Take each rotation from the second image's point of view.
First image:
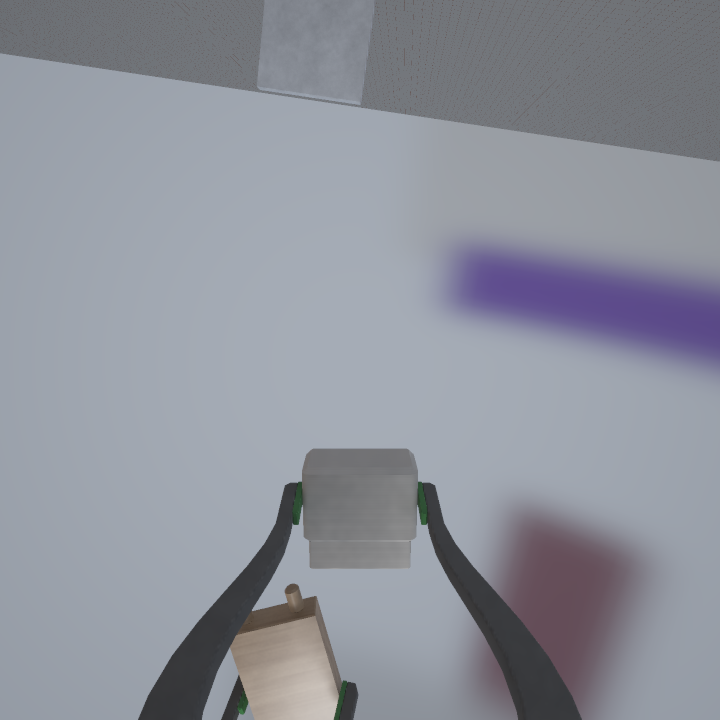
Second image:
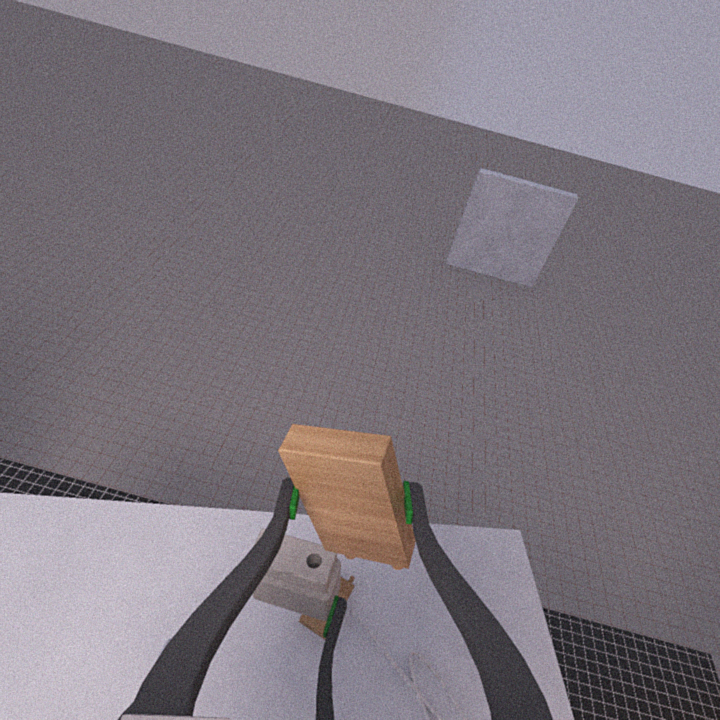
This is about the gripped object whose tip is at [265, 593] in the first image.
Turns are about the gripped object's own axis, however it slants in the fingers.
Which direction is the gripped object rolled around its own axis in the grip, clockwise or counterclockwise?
Clockwise
